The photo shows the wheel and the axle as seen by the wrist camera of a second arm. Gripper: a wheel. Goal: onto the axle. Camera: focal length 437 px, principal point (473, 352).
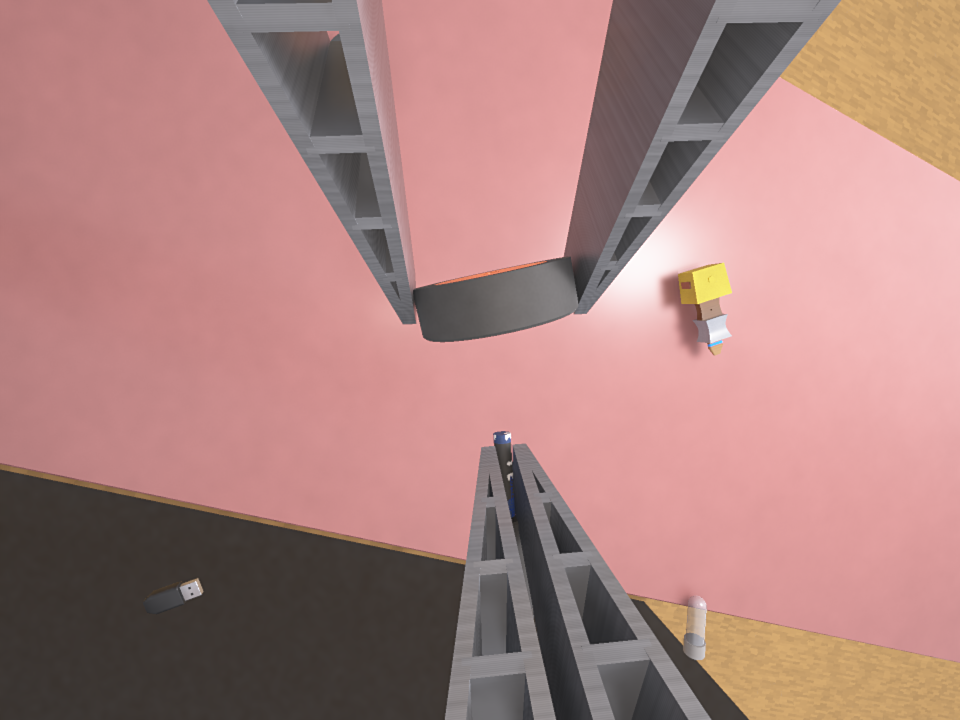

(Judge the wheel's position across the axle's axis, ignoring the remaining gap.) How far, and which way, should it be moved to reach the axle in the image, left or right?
1 mm left
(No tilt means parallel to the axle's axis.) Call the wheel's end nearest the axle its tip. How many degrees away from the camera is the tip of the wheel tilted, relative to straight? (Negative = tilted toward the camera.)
9.1°
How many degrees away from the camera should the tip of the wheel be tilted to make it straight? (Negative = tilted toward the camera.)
-9.1°
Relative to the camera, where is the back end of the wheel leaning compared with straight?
Toward the camera
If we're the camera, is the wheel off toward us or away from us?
away from us
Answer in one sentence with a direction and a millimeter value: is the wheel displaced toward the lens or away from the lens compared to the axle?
It is displaced 3 mm away from the lens.
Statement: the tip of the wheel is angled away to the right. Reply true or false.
true
